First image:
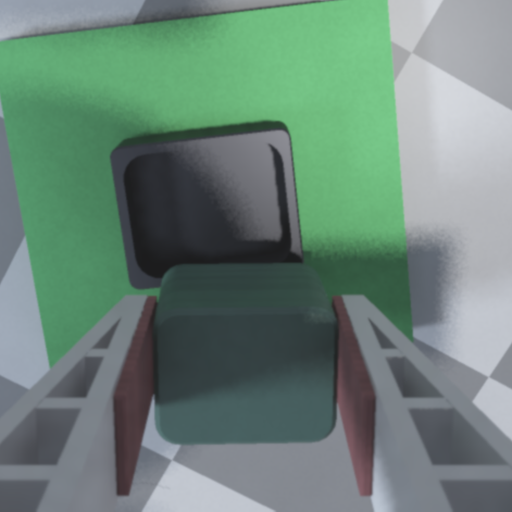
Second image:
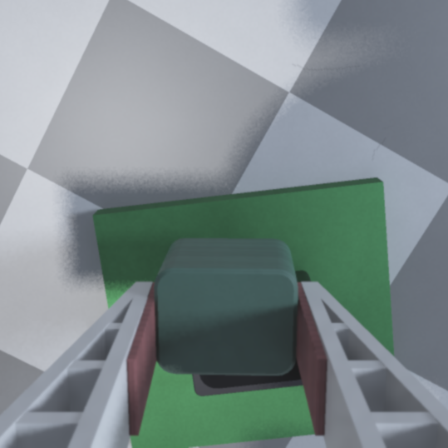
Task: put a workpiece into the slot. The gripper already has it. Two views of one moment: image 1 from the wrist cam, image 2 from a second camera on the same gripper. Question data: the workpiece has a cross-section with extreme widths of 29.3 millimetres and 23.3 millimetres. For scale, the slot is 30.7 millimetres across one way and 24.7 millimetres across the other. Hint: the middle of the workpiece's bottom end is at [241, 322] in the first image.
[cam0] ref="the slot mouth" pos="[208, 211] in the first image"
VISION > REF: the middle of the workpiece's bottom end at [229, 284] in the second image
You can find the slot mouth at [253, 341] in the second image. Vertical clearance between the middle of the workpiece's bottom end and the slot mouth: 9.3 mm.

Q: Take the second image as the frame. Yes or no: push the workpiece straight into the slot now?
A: No. Tilt the workpiece's rear end 2 deg to the right, pivoting on its leading end. Roll it 7 deg anticlockwise, as seen from its rear end. Move the workpiece 5.1 mm to the right and 19.5 mm further from the camera. Then guide it straight in.
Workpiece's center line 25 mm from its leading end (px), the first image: [246, 378]
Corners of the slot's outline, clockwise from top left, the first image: [119, 157], [280, 138], [294, 263], [138, 281]
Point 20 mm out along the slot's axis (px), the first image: [203, 237]
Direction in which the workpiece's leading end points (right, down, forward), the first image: [-0.04, -0.23, 0.97]
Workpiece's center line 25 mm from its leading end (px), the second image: [225, 323]
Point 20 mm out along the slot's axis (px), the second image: [256, 376]
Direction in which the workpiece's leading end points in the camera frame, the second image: [0.04, -0.23, 0.97]
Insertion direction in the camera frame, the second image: [0.00, -0.23, 0.97]
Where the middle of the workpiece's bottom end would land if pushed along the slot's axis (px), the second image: [229, 272]
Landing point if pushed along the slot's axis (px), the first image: [241, 305]
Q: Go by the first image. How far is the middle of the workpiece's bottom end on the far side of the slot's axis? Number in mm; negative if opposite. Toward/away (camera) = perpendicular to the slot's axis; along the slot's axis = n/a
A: 18.6
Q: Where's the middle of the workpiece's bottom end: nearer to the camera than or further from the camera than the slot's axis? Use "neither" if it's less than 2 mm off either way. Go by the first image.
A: Further
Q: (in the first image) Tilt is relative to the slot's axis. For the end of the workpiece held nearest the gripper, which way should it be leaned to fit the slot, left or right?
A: left
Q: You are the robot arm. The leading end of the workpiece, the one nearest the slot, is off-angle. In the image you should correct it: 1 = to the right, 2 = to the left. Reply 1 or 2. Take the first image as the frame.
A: 1
